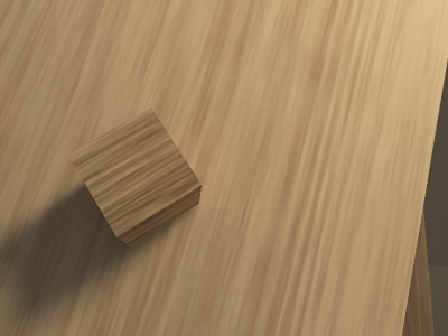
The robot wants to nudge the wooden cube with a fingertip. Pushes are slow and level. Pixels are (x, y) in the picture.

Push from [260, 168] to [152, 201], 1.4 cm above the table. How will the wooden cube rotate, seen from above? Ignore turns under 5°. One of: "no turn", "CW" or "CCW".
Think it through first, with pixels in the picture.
In the picture, it goes mostly left.
The center of mass is at [139, 181]. Projected to the push's height, it's at [142, 186].
The push's line passes below the center of mass.
Pushing left, below the center of mass, turns it clockwise.
Answer: CW
